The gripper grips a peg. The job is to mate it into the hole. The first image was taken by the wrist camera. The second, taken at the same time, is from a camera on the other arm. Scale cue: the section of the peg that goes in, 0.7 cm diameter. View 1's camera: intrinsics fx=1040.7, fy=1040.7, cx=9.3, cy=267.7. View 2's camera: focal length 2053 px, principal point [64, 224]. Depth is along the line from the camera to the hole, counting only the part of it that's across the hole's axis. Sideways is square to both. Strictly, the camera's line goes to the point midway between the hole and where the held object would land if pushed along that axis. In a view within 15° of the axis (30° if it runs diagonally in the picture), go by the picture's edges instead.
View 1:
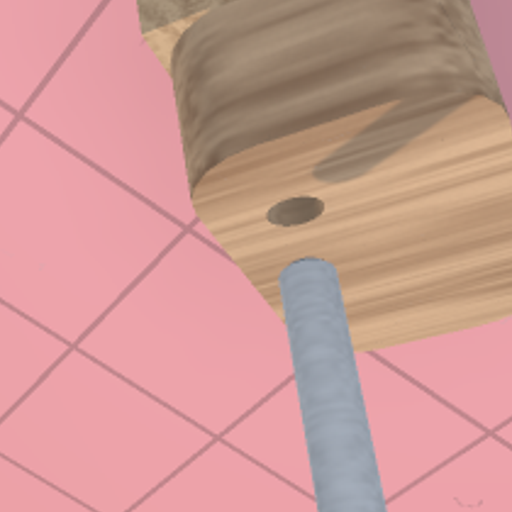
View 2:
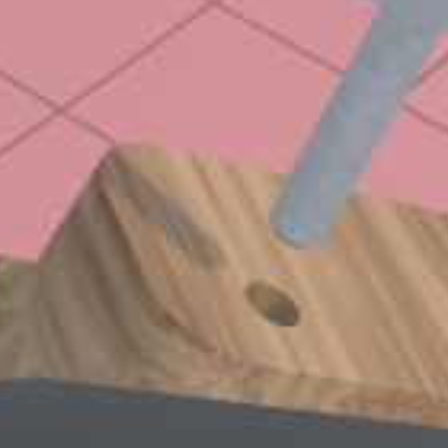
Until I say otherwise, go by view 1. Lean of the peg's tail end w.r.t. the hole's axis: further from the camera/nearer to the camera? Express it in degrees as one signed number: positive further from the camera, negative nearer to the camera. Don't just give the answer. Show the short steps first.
If it were straight, the peg would be seen about 64° from end-on
It's seen about 57° from end-on
Its tail end leans 64 - 57 = 7° nearer to the camera, so its leading end points further from the camera
Final answer: -7
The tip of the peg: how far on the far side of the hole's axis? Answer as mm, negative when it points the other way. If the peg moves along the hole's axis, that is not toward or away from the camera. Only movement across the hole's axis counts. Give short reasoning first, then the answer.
View 1: leading end at [306, 268], hole at [295, 211]
View 2: leading end at [292, 233], hole at [272, 304]
Let g be the gap along the axis, d the offset away from view 1's camera, and s the offset to the right in view 1
s ≈ -0.2 mm
In view 1 it looks 7.1 mm out along the axis: 0.88 g + 0.48 d = 7.1
In view 2 it looks -2.9 mm across the axis (right is positive): 0.83 d - 0.56 s = -2.9
Solving: g = 10.0 mm, d = -3.6 mm
Final answer: -3.6
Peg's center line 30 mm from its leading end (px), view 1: [349, 500]
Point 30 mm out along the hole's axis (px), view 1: [341, 431]
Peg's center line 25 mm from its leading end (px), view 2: [388, 58]
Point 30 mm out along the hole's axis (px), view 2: [414, 109]
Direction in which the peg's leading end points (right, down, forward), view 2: [-0.35, 0.74, 0.57]
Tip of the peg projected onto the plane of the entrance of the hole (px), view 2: [246, 296]
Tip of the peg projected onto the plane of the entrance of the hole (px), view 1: [291, 198]
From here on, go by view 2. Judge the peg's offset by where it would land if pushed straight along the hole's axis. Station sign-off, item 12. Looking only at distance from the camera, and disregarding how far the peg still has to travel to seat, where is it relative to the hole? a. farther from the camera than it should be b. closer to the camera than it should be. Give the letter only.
b
